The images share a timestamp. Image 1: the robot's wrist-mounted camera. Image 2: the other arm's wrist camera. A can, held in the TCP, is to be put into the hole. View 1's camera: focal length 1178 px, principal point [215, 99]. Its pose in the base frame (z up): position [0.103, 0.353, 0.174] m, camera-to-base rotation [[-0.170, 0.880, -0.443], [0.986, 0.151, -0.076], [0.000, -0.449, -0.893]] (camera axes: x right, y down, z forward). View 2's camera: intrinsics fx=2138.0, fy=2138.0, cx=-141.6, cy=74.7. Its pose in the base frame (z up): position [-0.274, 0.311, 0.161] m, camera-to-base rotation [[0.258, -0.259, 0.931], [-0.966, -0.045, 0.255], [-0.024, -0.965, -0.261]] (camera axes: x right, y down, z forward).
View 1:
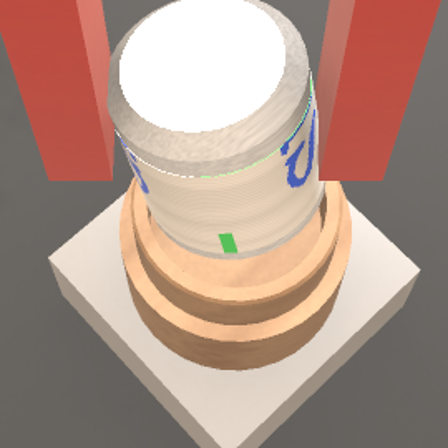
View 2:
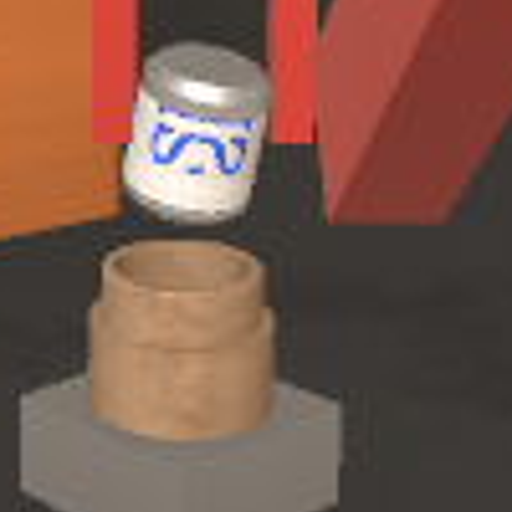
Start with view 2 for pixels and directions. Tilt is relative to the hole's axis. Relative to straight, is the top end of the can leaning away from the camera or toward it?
It leans 8 degrees toward the camera.
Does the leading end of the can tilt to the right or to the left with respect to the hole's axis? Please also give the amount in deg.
left, 10°
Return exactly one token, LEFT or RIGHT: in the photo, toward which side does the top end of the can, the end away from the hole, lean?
RIGHT
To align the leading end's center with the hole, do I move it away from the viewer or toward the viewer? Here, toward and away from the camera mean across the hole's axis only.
toward
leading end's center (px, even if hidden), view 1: [238, 187]
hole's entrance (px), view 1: [236, 201]
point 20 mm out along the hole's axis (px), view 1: [239, 130]
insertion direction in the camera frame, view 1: [0.00, 0.45, 0.89]
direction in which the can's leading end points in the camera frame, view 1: [0.16, 0.57, 0.81]
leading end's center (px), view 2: [182, 200]
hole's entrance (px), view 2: [181, 265]
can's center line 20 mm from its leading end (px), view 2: [206, 87]
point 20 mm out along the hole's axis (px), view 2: [183, 146]
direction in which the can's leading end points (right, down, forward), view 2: [-0.13, 0.90, 0.41]
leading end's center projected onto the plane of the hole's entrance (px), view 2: [181, 260]
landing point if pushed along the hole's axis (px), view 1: [236, 219]
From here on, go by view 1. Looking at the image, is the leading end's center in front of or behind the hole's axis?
in front
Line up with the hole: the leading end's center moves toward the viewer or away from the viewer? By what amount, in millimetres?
away, 2 mm
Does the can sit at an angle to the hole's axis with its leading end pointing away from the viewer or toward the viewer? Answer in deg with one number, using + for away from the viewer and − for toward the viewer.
-8
